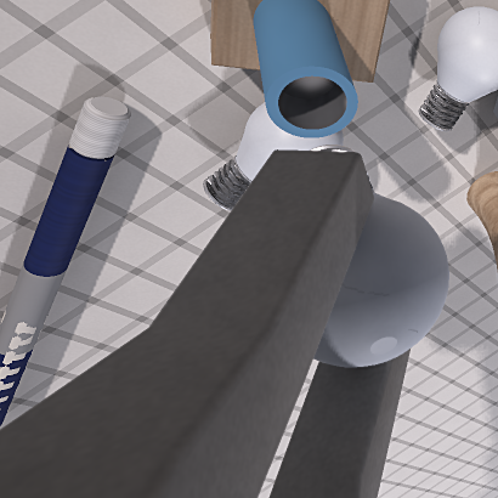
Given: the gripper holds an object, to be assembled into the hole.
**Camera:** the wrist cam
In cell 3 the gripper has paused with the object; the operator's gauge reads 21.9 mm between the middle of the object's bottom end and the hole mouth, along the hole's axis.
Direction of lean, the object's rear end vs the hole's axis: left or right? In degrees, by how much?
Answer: 2° right

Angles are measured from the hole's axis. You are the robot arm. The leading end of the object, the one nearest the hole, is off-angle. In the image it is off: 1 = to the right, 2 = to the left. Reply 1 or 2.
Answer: 2

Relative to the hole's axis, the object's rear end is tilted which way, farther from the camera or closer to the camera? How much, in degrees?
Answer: 0°
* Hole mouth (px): (313,103)
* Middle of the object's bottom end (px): (328,169)
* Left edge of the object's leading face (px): (293,177)
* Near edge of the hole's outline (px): (306,76)
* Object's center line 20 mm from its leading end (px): (352,247)
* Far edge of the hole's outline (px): (319,128)
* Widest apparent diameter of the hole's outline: 69 px
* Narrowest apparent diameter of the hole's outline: 53 px
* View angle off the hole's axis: 33°
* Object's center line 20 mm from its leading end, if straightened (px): (348,248)
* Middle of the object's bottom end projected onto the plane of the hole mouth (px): (312,103)
